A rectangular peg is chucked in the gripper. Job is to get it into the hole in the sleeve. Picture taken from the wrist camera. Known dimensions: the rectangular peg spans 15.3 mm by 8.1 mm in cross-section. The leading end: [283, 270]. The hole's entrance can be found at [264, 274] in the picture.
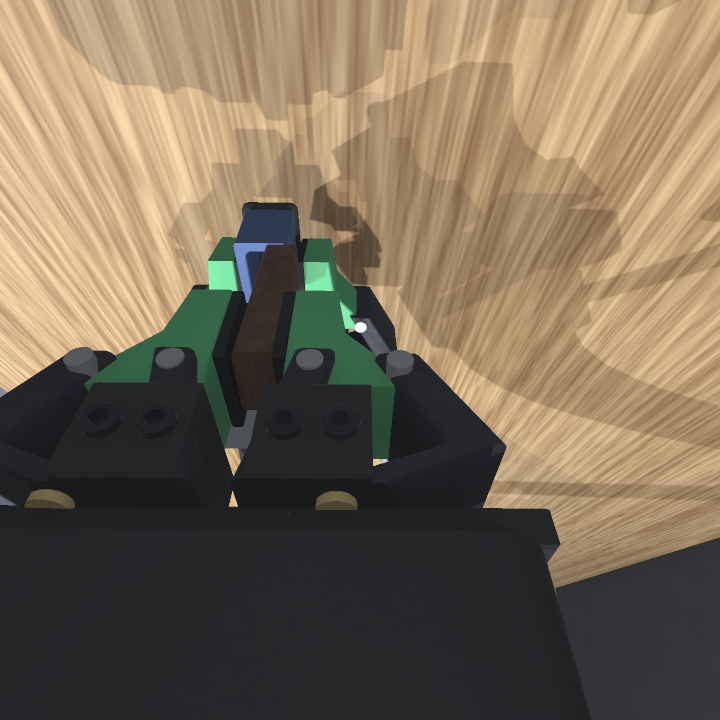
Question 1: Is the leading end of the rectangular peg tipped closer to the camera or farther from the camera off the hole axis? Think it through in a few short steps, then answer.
If it were straight, the rectangular peg would be seen about 35° from end-on
It's seen about 30° from end-on
Its tail end leans 35 - 30 = 5° closer to the camera, so its leading end points farther from the camera
=> farther

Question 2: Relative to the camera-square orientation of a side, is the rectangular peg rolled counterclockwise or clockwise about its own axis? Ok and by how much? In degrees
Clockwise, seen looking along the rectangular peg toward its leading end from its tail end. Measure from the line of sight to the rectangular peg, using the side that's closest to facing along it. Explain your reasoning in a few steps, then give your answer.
Across its leading end, its midline runs from [268, 270] to [298, 271]
Square to the camera, that would run from [268, 266] to [298, 274]
So it's rolled about 17° counterclockwise
=> counterclockwise, 17°

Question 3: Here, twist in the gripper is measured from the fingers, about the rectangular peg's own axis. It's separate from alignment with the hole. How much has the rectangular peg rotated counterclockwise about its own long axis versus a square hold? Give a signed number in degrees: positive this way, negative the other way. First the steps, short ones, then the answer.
Across its leading end, its midline runs from [268, 270] to [298, 271]
Square in the fingers, that would run from [268, 270] to [298, 271]
So it's rolled about 0°
=> 0

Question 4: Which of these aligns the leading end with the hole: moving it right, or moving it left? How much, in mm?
left, 5.2 mm

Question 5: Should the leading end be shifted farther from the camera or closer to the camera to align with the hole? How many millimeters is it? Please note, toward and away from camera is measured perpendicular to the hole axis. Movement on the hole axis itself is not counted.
farther, 19.7 mm

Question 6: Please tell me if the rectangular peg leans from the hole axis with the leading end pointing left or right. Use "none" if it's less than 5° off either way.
none
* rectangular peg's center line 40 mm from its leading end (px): [260, 369]
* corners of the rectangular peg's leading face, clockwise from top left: [265, 244], [296, 244], [300, 295], [271, 295]
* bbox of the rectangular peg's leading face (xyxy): [265, 244, 300, 295]
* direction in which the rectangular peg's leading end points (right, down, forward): [-0.01, -0.65, 0.76]
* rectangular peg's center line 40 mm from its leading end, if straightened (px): [261, 382]
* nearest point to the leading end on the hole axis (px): [252, 320]
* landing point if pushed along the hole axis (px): [292, 227]
